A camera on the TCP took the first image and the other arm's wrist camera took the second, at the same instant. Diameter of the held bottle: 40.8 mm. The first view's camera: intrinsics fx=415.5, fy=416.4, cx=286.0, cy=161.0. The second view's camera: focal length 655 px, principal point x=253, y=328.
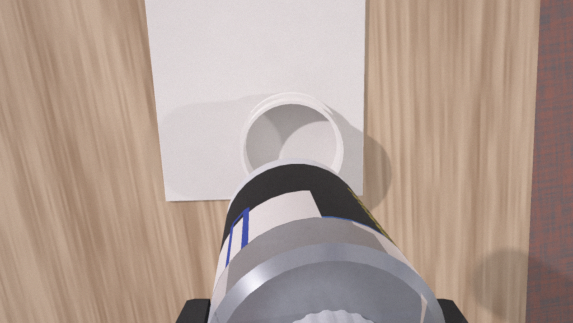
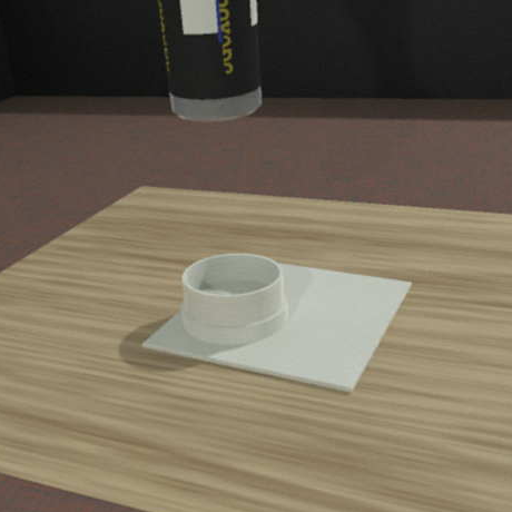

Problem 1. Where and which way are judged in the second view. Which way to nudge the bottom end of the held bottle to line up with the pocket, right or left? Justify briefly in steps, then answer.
Leading end at x=217, y=109, pocket at x=232, y=273
Gap along the axis ≈ 81.2 mm
Pushed straight in, it lands at x=228, y=271
Its miss has a component of 3.9 px left
Scale that way ≈ 1.94 px/mm
Offset = 3.9 / 1.94 = 2.0 mm
=> right
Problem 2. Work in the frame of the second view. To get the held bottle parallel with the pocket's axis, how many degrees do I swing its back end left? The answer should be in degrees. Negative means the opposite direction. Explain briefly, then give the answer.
Leading end at x=217, y=109
30 mm back along its center line: x=210, y=38
If it were straight, that would be at x=212, y=38
The difference has a component of 1.3 px left
At about 2.31 px/mm, that's 1.3 / 2.31 = 0.6 mm
Its back end leans asin(0.6 / 30) = 1° that way, so its leading end points right
=> -1
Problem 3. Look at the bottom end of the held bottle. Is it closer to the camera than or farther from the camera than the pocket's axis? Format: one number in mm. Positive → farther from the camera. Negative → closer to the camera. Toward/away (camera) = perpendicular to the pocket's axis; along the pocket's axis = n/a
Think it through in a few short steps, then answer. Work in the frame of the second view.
The second view: leading end at x=217, y=109, pocket at x=232, y=273
The first view: leading end at x=292, y=220, pocket at x=291, y=152
Let g be the gap along the axis, d the offset away from the second view's camera, and s the offset to the right in the second view
s ≈ -2.0 mm
In the second view it looks 74.9 mm out along the axis: 0.91 g + 0.42 d = 74.9
In the first view it looks -1.6 mm across the axis (right is positive): -0.91 d - 0.42 s = -1.6
Solving: g = 81.1 mm, d = 2.7 mm
=> 2.7
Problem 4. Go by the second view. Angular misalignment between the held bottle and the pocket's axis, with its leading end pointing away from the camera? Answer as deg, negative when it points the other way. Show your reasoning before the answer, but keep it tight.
If it were straight, the held bottle would be seen about 79° from end-on
It's seen about 75° from end-on
Its back end leans 79 - 75 = 4° closer to the camera, so its leading end points farther from the camera
=> 4
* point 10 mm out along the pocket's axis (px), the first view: x=292, y=157
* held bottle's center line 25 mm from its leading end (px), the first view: x=301, y=255
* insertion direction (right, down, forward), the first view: [-0.01, -0.24, 0.97]
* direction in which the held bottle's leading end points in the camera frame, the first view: [-0.08, -0.22, 0.97]
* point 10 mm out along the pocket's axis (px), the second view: x=231, y=255
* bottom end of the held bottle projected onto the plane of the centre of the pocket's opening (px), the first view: x=289, y=158
